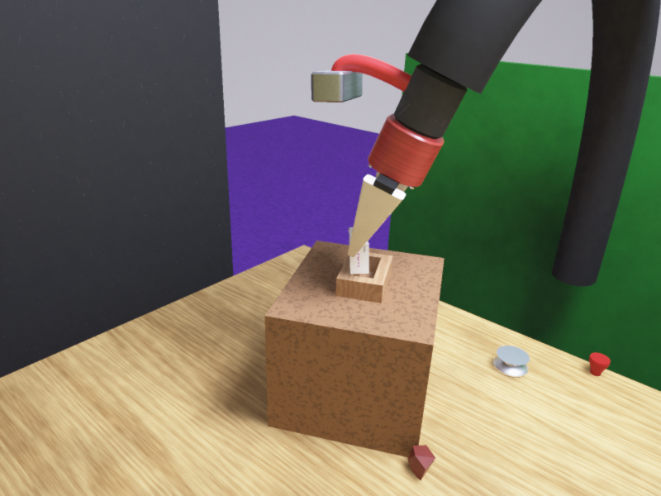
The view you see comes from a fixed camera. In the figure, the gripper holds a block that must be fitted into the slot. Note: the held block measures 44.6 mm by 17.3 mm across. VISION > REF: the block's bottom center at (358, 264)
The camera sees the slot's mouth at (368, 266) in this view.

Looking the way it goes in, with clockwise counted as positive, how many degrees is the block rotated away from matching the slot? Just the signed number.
-14

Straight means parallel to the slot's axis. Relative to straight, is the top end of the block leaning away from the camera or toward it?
It leans 3 degrees away from the camera.

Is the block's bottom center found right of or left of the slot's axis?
Left

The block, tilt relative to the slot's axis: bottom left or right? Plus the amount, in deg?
4° right

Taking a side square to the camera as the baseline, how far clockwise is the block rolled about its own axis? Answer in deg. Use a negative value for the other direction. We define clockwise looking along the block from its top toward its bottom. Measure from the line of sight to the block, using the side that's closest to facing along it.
-2

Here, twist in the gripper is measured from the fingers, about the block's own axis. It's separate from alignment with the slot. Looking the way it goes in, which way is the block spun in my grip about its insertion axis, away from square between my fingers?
Counterclockwise

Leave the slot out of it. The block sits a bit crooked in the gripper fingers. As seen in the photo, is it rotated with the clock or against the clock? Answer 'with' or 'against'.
against

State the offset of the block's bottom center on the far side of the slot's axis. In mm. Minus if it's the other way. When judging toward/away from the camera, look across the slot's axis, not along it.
-2.1
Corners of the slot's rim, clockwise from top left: (363, 255), (381, 257), (373, 278), (353, 275)
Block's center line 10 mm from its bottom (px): (358, 254)
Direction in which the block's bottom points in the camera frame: [0.04, 0.92, 0.38]
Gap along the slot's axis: 2.5 mm
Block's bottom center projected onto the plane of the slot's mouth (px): (358, 266)
